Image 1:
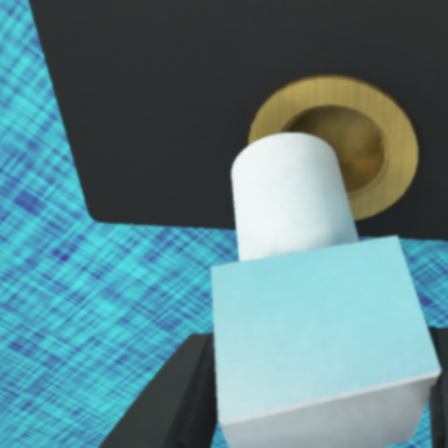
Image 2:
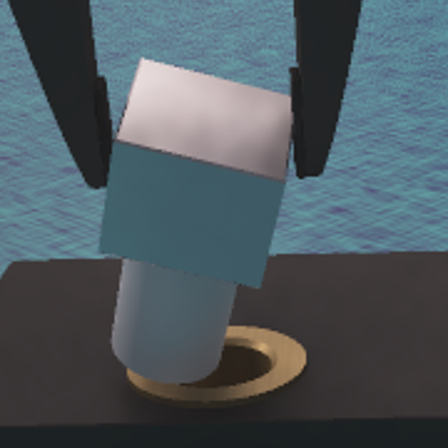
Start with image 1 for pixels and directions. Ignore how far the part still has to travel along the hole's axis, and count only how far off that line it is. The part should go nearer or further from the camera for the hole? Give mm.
Nearer, 3.8 mm.
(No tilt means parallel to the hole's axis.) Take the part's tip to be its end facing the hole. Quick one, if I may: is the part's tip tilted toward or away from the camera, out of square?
Toward
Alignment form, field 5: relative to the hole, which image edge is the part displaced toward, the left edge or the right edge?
Left edge
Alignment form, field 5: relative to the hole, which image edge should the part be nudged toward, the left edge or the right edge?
Right edge
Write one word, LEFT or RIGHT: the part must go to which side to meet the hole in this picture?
RIGHT
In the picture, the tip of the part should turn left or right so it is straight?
right
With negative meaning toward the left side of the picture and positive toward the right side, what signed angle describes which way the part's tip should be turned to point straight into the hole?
+18.5°
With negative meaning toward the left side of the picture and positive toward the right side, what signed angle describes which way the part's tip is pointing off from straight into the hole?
-18.5°
